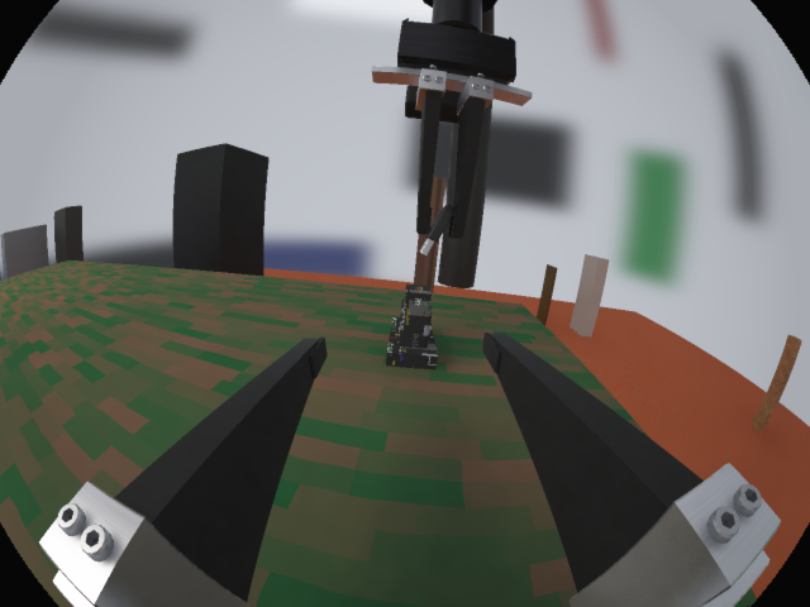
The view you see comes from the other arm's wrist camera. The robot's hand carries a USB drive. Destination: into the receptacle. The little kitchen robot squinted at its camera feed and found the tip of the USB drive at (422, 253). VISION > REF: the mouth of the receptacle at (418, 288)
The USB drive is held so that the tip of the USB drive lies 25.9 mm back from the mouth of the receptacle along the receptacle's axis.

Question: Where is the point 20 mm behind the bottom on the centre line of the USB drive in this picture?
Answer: (436, 230)

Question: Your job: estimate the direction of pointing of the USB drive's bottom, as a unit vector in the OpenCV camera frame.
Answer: [-0.48, 0.85, 0.22]

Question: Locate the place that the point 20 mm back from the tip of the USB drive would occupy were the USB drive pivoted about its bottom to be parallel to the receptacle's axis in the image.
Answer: (425, 226)

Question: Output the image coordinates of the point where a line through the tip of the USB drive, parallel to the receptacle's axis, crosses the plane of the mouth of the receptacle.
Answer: (419, 288)

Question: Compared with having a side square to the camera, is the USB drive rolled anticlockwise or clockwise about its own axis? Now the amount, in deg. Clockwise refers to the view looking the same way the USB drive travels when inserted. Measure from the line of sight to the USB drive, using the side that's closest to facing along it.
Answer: Can't tell exactly from this view: somewhere between 3° clockwise and 33° anticlockwise. A closer look or another angle would help.

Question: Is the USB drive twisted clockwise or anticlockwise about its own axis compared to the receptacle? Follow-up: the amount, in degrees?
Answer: Can't tell exactly from this view: probably between 9° clockwise and 27° anticlockwise. A closer look or another angle would help.

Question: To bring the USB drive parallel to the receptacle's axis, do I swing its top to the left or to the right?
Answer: left

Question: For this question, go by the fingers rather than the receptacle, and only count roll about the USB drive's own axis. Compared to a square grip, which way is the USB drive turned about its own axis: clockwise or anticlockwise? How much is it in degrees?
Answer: Unclear from this view: somewhere between 15° clockwise and 21° anticlockwise. A closer look or another angle would help.

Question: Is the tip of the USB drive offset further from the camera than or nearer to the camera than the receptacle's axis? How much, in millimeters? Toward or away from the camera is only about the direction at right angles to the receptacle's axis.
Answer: Hard to tell from this view: somewhere between 7.0 mm nearer and 11.0 mm further. I'd look again from closer, or from another side.

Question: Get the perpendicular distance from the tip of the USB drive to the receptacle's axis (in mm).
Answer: 2.1 mm
